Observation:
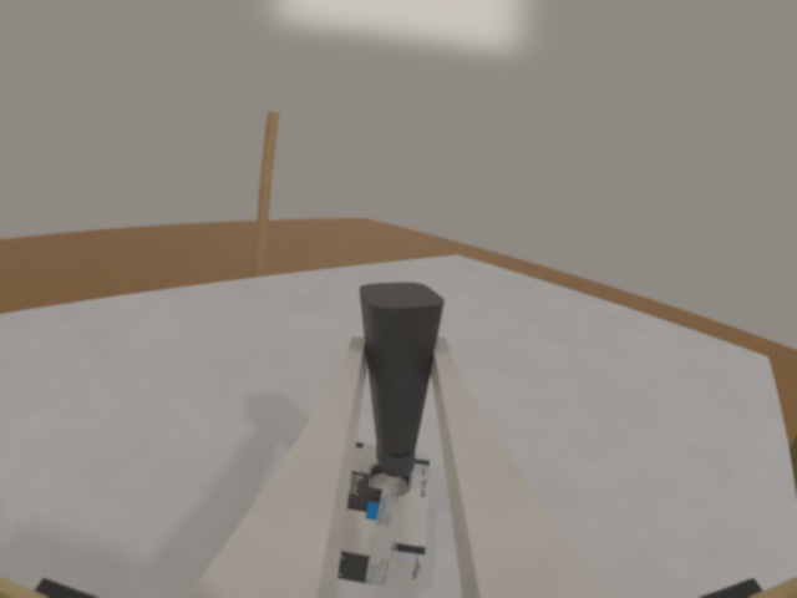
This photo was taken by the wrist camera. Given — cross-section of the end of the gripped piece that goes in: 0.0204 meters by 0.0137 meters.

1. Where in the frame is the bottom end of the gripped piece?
[394, 462]
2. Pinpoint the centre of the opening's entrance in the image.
[389, 477]
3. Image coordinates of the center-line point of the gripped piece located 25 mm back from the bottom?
[396, 410]
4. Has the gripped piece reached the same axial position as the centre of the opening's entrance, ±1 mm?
No
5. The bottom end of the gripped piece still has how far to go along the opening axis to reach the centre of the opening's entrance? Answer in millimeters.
6.5 mm
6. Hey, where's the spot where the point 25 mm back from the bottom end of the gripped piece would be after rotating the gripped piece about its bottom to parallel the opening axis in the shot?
[403, 411]
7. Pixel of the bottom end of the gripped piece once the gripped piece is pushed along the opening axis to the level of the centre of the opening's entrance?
[392, 474]
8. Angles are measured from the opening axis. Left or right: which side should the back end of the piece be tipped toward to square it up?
Right
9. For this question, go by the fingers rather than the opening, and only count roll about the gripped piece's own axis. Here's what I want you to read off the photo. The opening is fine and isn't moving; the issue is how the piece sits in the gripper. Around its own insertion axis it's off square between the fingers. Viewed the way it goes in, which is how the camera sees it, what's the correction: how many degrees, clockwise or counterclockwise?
16.0 degrees clockwise
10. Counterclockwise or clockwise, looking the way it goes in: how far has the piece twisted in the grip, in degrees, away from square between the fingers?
counterclockwise, 16.0 degrees
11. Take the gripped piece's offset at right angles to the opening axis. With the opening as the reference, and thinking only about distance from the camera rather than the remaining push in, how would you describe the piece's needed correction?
Closer to the camera
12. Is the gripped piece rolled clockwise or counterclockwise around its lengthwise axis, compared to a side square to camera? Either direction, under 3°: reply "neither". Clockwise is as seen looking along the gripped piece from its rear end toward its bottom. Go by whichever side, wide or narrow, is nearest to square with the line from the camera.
Counterclockwise
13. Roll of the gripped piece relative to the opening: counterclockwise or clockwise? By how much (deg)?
21.1° counterclockwise
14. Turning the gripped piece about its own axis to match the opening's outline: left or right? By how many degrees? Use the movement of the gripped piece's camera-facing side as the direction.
21.1° left
